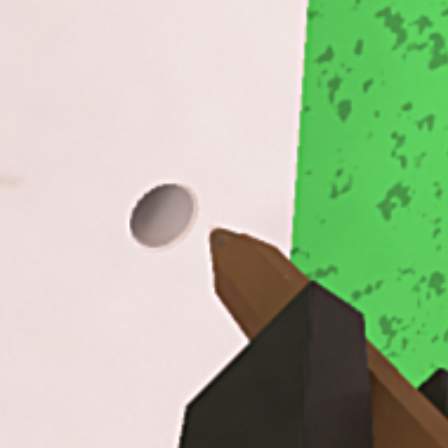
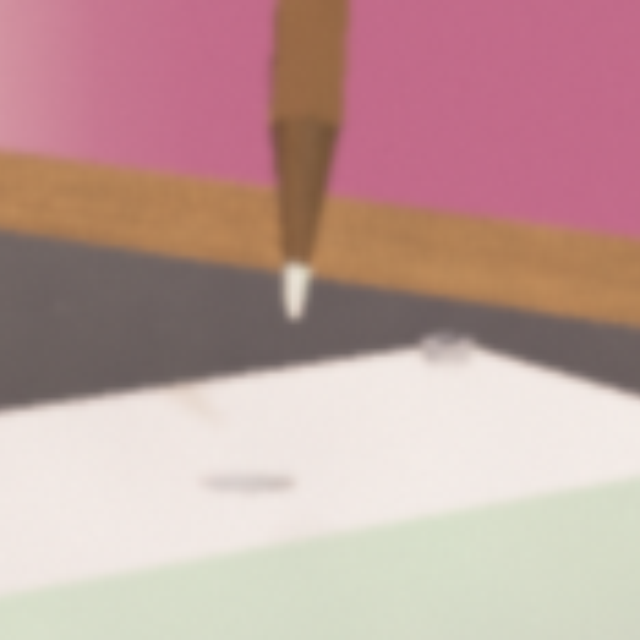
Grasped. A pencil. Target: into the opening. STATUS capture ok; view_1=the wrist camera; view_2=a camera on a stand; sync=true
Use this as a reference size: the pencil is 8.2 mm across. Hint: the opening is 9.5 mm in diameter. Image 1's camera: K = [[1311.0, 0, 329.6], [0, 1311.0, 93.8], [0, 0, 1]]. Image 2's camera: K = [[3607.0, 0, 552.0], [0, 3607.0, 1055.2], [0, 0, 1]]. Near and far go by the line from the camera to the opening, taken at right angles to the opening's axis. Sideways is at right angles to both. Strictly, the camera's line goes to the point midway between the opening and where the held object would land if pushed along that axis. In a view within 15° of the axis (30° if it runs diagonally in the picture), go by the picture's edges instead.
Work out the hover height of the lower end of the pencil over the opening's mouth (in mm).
15.4 mm
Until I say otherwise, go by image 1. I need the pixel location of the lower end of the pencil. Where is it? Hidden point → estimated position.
(211, 228)
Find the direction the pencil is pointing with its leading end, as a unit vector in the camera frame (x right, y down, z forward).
[-0.28, -0.14, 0.95]
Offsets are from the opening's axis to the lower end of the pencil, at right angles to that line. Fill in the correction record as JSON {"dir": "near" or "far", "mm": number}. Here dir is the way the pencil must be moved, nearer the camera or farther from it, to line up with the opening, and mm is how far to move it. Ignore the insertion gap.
{"dir": "far", "mm": 6.4}
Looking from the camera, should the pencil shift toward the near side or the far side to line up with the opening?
Far side
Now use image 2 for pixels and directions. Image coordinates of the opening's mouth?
(248, 480)
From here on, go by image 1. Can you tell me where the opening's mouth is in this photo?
(163, 217)
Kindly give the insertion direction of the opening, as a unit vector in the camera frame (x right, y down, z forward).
[-0.56, -0.38, 0.74]
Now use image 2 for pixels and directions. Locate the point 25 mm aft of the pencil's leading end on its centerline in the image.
(308, 68)
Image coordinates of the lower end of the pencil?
(294, 316)
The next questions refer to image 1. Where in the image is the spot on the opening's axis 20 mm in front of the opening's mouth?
(239, 291)
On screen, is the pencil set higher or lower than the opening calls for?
higher
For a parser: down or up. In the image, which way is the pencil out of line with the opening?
up
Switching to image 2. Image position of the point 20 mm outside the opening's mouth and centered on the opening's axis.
(245, 280)
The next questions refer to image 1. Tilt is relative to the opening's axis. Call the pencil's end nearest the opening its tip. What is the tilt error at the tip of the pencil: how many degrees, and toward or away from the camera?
24° away from the camera
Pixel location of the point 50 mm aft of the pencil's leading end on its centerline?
(326, 365)
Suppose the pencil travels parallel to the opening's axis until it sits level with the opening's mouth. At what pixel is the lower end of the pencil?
(153, 174)
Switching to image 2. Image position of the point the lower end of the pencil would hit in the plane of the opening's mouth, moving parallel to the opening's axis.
(295, 467)
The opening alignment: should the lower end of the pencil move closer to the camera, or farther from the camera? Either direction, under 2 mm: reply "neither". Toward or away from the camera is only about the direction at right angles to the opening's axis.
closer
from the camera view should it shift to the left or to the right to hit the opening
to the left
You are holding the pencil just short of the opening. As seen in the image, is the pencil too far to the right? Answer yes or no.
Yes
